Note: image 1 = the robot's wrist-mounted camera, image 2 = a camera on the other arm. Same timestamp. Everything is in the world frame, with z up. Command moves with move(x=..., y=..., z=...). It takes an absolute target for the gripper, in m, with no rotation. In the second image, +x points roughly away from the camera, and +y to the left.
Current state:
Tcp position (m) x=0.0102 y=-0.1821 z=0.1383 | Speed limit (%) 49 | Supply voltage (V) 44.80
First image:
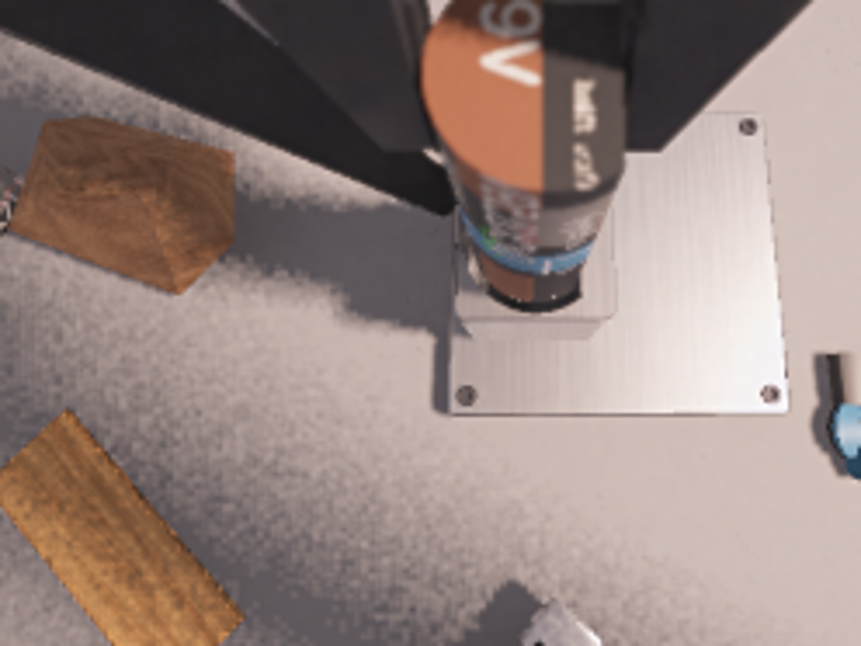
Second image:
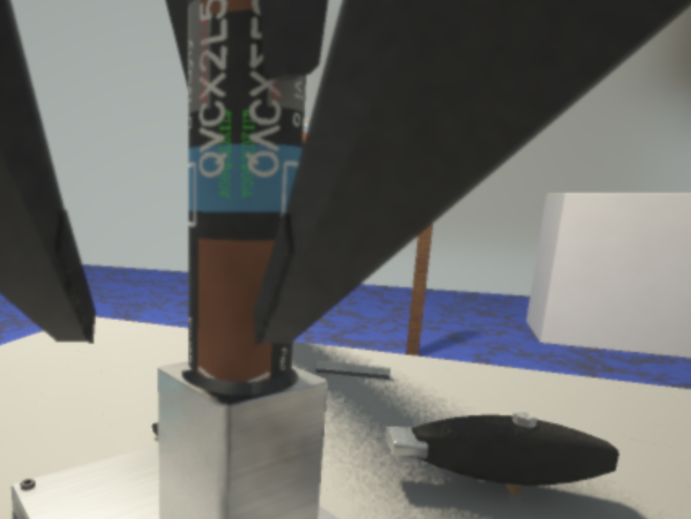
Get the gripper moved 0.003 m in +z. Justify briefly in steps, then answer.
Now at x=0.0102 y=-0.1821 z=0.1383
Move by x=0.0000 y=0.0000 z=0.0030
x: 0.0102 + 0.0000 = 0.0102
y: -0.1821 + 0.0000 = -0.1821
z: 0.1383 + 0.0030 = 0.1413
So: move(x=0.0102, y=-0.1821, z=0.1413)
